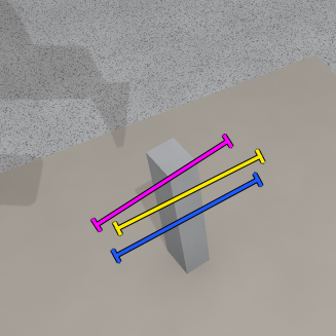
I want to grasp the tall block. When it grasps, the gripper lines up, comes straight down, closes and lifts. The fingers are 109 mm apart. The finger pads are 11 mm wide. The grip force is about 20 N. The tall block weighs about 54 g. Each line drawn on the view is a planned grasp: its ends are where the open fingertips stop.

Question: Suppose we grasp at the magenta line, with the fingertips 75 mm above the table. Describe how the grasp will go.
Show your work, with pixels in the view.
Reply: Open fingertips: (96, 224) and (227, 140)
Way in: clear.
The fingers overlap it by 35 mm from their tips.
Width at the pads: 19 mm
Once gripped, the pads press on it head-on.
Weight: about 54 g
Center of mass: (180, 211), 12 mm horizontally from the middle of where it's gripped
The pads can hold that.
Answer: It's held firmly, and lifts cleanly.
